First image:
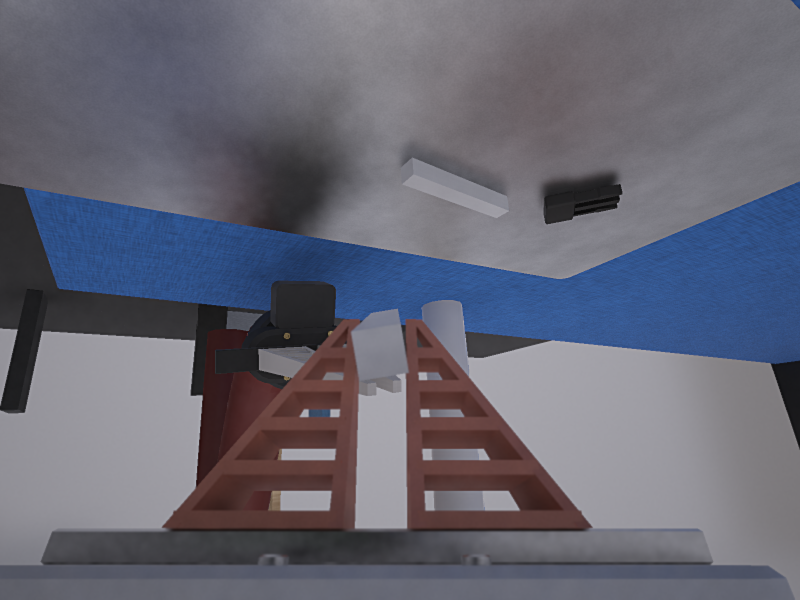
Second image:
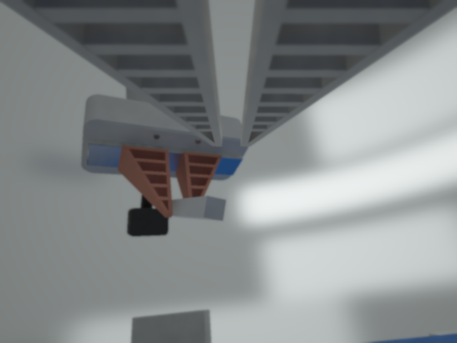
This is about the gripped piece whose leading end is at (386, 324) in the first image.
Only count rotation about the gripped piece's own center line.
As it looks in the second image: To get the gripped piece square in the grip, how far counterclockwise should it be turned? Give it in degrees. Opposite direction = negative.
9
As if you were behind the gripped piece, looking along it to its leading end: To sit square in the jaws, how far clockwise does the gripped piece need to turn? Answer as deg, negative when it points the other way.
9
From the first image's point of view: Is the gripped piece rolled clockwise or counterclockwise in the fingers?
Counterclockwise
